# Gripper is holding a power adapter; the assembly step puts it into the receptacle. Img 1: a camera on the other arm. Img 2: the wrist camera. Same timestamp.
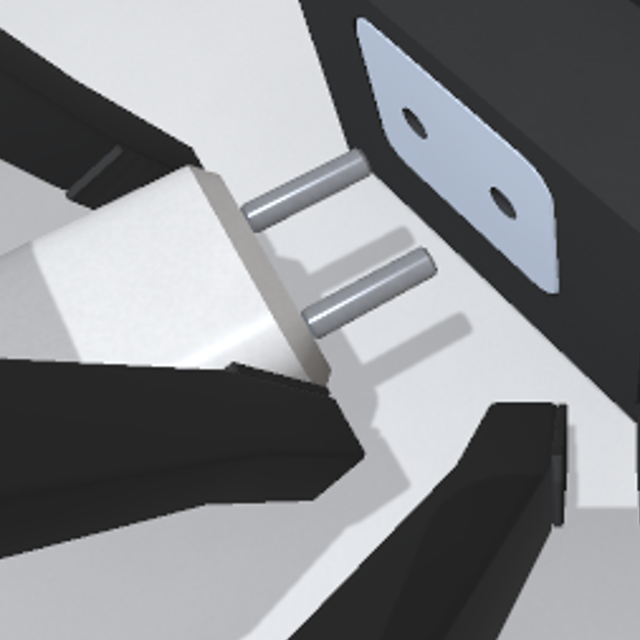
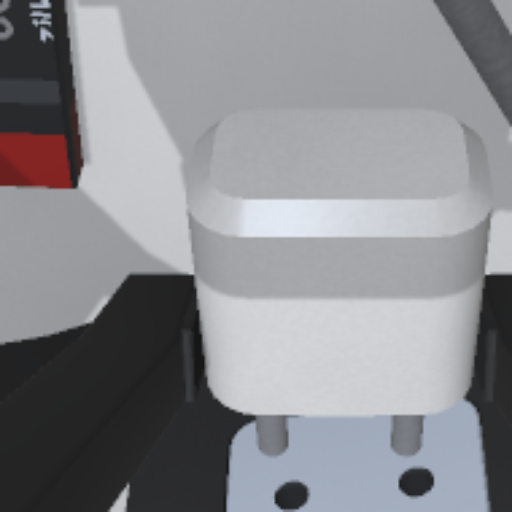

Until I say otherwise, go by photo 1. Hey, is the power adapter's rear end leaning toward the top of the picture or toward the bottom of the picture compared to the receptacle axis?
up

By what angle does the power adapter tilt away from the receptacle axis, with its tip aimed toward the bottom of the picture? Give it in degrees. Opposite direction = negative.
8.8
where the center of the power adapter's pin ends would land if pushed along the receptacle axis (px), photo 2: (353, 487)
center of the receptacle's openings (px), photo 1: (458, 162)
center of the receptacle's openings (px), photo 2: (353, 489)
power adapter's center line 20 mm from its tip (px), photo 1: (261, 279)

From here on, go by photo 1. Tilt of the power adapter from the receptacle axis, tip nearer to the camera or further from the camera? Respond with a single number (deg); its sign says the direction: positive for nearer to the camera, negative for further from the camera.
6.8

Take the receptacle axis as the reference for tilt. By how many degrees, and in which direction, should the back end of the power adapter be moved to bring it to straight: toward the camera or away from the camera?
6.8°, toward the camera
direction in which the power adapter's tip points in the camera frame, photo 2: [0.00, 0.80, 0.60]
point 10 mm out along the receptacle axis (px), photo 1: (401, 204)
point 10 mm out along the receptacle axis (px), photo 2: (340, 451)
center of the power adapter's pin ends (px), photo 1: (397, 208)
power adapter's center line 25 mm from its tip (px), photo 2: (339, 328)

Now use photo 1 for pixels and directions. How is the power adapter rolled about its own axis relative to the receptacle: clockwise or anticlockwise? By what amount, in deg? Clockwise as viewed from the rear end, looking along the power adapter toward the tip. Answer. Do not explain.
clockwise, 0.2°
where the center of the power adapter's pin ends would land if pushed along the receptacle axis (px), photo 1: (458, 163)
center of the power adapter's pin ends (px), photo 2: (339, 446)
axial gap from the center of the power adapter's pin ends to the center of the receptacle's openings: 10.8 mm

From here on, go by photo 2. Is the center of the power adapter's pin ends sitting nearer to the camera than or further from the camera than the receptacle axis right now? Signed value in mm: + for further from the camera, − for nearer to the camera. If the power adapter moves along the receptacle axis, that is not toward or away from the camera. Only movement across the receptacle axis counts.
0.2
